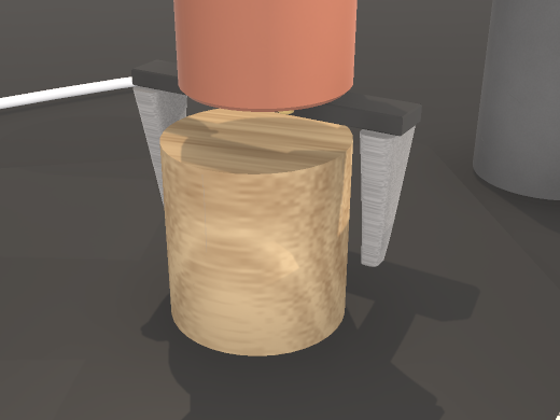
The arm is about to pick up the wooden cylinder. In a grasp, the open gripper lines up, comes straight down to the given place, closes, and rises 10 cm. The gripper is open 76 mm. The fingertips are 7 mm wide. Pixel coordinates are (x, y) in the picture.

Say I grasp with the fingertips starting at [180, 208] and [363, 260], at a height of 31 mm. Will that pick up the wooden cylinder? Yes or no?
Yes
